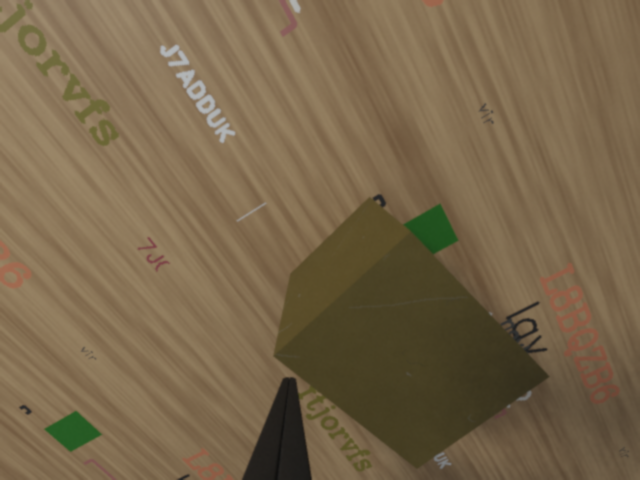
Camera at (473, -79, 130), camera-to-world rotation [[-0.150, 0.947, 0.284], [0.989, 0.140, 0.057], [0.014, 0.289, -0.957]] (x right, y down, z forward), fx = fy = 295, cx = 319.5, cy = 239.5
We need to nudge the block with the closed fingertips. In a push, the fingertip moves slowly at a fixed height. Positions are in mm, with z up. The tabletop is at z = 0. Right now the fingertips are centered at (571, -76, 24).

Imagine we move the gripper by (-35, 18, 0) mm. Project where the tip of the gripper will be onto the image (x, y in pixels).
(343, 315)

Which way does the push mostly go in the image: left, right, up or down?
up

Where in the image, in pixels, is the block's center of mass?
(389, 313)

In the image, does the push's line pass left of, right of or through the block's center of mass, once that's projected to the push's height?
Left of it

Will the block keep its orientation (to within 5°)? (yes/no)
no
